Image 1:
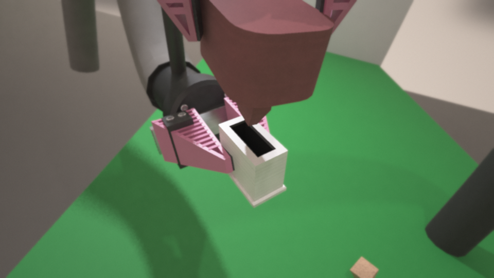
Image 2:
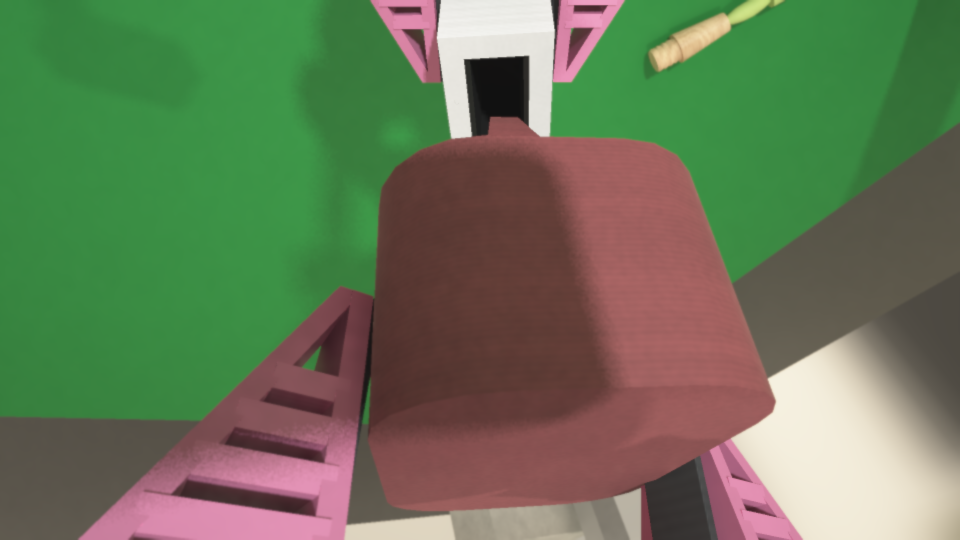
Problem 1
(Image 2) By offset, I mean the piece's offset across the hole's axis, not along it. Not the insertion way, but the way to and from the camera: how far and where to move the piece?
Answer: 3.8 mm farther from the camera
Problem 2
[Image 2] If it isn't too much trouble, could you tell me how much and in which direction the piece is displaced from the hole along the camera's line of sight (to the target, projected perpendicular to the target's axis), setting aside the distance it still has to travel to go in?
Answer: 3.8 mm toward the camera
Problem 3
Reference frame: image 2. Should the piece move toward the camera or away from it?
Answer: away
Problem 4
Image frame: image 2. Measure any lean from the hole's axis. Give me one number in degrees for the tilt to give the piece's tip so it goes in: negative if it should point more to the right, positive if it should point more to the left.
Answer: -4°
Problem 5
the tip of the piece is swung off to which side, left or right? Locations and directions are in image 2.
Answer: left
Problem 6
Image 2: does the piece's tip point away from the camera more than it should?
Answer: no
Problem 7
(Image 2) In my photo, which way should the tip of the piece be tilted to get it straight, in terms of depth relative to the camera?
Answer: Away from the camera
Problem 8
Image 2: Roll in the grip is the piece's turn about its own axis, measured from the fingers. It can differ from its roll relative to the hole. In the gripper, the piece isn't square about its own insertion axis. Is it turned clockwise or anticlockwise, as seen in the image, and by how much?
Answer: anticlockwise, 25°
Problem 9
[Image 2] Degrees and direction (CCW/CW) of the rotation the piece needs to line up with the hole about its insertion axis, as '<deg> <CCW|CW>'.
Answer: 9 CCW
